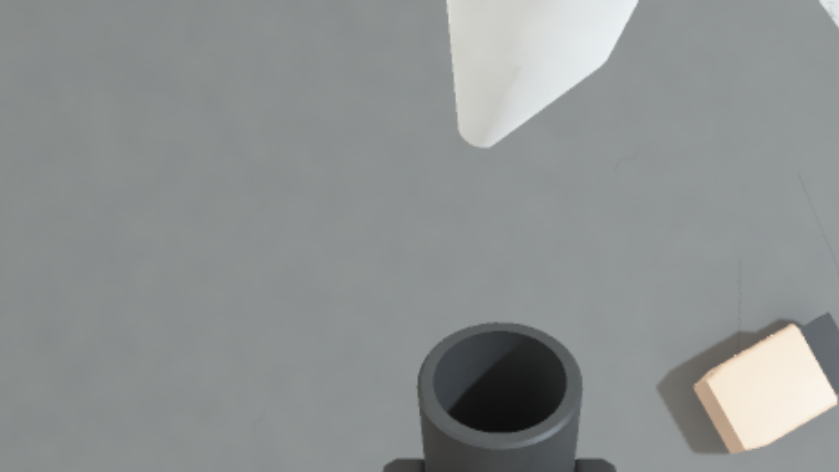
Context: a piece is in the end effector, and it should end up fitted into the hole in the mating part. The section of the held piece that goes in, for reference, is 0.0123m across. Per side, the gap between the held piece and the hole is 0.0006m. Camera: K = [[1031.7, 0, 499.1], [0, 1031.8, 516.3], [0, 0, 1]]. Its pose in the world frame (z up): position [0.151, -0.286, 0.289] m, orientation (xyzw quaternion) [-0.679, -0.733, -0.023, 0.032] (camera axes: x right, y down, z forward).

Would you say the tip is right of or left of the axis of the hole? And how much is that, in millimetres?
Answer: Left, 2 mm

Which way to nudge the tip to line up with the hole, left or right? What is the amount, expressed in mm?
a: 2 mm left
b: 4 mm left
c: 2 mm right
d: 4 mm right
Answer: c

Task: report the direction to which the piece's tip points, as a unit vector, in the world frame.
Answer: [0.46, -0.25, -0.85]

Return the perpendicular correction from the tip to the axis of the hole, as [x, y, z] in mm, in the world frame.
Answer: [-0.4, 1.8, 0.0]

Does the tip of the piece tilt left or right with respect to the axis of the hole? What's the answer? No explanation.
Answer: Left

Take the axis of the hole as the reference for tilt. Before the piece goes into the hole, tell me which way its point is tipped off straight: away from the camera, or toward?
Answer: Away

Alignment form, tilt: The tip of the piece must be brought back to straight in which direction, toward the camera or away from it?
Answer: The tip must be brought back 4° toward the camera.
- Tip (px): (477, 132)
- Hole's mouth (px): (500, 380)
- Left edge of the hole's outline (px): (433, 380)
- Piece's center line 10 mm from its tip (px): (525, 22)
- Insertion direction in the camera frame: [0.00, 0.55, 0.84]
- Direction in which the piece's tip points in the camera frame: [-0.35, 0.45, 0.82]
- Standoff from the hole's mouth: 29 mm
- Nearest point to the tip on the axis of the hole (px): (501, 130)
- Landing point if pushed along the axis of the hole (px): (481, 382)
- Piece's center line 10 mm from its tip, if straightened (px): (475, 8)
